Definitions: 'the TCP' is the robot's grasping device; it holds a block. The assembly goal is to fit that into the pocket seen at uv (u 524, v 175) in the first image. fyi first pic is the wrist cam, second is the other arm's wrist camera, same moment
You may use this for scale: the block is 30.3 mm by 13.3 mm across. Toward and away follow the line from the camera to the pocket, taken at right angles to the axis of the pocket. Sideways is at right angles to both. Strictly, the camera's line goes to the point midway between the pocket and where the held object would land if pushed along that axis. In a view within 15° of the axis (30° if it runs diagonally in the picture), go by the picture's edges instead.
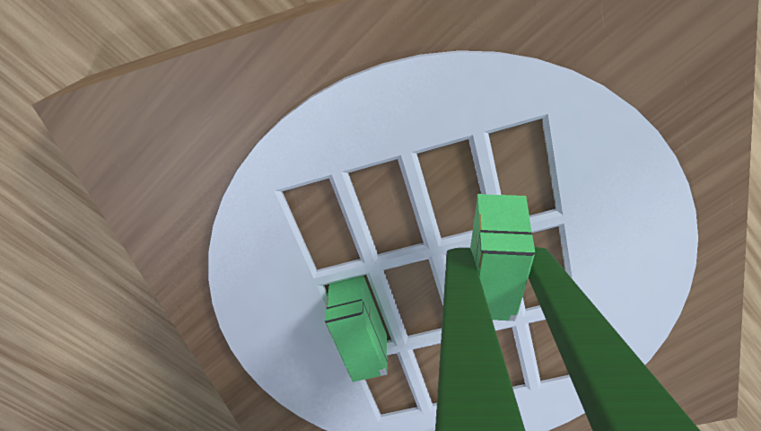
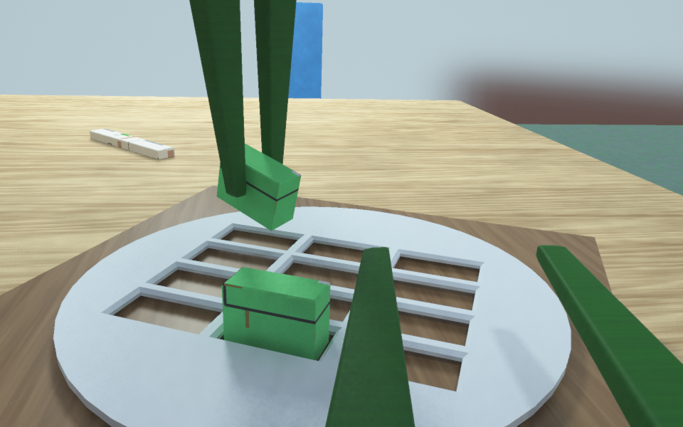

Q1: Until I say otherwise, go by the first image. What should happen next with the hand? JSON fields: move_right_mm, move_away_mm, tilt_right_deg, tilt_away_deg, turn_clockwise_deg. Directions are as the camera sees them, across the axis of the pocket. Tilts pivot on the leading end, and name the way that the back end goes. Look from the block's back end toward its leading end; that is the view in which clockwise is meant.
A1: {"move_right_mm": 15.6, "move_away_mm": -2.5, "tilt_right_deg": 12, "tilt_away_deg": -11, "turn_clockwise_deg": -16}

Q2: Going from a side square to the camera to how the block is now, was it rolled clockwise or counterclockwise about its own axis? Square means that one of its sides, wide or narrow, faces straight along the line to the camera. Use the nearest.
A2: Clockwise

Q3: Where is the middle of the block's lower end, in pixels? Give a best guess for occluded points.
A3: (494, 230)

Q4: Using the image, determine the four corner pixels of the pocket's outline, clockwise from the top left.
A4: (489, 134), (543, 119), (558, 212), (508, 225)

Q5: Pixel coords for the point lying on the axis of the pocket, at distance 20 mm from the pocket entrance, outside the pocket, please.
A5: (541, 204)

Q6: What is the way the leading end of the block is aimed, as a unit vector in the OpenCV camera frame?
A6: [0.09, -0.71, 0.70]

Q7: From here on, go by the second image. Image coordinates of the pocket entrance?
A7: (258, 236)

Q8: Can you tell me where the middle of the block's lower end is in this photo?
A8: (254, 208)

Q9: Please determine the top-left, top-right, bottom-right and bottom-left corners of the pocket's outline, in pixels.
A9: (215, 237), (233, 224), (300, 235), (285, 248)

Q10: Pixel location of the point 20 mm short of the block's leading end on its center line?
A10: (260, 166)

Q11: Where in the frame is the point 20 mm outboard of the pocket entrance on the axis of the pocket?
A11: (257, 193)

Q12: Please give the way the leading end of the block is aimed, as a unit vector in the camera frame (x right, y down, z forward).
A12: [-0.20, 0.82, 0.54]

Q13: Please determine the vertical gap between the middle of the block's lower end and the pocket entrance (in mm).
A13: 18.6 mm

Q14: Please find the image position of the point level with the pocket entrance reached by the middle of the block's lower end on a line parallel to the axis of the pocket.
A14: (255, 250)

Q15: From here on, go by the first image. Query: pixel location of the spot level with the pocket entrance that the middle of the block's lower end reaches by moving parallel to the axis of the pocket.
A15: (483, 202)

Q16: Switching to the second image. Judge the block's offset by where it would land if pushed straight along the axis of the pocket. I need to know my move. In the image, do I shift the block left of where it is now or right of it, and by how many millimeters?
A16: Right of it, 1.5 mm

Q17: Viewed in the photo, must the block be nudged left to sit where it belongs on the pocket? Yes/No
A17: No
